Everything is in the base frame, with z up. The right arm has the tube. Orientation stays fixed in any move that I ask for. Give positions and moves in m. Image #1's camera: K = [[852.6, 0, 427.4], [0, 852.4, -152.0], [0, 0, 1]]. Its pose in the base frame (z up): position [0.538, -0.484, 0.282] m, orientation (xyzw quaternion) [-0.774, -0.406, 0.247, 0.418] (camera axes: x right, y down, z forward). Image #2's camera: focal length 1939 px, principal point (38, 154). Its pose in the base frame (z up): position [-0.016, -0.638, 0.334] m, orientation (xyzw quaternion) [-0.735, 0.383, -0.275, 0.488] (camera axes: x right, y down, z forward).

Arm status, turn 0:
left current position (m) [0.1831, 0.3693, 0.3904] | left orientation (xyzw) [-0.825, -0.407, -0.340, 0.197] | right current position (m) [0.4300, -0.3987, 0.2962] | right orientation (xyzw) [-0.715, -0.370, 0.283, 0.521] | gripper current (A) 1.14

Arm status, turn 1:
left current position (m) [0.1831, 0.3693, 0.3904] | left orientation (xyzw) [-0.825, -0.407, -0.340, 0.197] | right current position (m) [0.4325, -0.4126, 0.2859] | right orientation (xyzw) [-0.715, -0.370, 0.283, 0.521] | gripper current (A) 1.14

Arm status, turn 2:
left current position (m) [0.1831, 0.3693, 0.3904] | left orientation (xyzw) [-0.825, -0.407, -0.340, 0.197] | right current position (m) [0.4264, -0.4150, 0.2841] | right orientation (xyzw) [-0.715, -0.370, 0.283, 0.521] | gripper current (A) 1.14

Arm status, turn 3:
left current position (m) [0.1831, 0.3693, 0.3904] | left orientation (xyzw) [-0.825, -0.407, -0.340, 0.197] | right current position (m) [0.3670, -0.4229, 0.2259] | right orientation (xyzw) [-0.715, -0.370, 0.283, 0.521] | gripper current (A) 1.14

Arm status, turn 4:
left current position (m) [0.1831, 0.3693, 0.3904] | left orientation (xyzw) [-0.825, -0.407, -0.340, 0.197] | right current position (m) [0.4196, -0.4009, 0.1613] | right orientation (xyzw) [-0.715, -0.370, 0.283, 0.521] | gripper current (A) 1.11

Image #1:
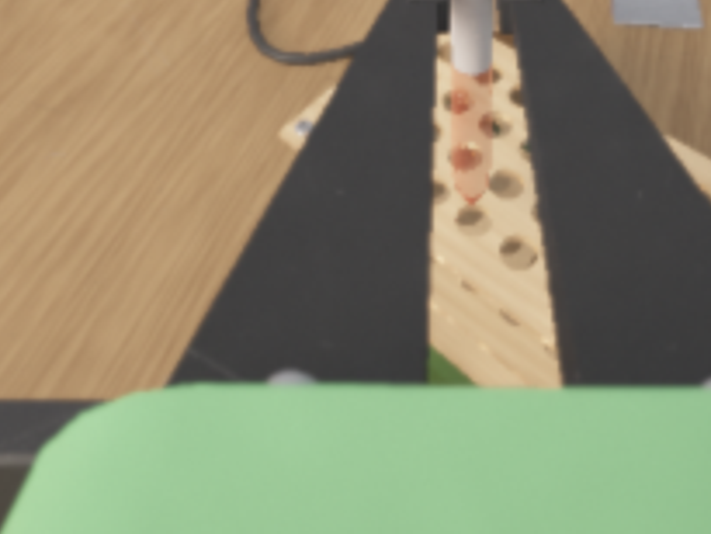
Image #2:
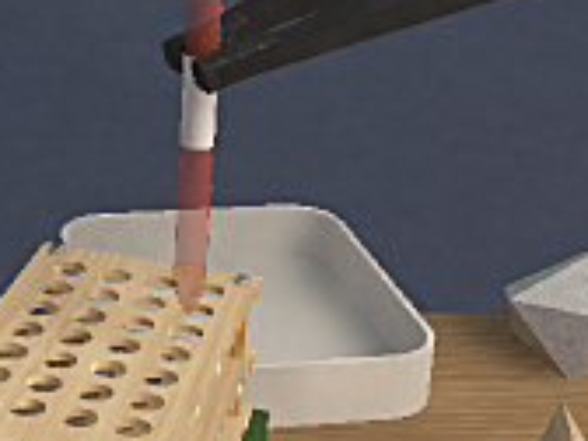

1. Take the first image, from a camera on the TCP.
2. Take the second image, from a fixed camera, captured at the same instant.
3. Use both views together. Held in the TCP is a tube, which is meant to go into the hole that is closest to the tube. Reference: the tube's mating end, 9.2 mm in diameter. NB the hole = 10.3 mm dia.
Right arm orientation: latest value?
[-0.715, -0.370, 0.283, 0.521]
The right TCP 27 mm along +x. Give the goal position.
[0.4466, -0.4009, 0.1613]
